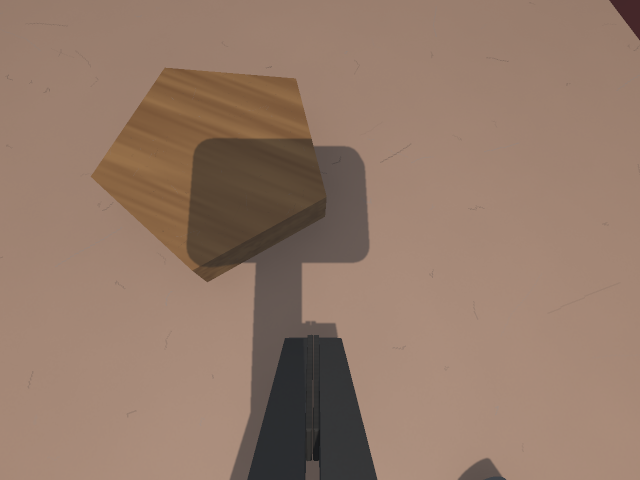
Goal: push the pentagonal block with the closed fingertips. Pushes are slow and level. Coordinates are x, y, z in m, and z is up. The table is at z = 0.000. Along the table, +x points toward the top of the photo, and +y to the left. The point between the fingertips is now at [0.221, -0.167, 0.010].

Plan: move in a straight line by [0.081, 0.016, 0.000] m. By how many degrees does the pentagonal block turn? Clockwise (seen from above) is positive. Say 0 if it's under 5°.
-38
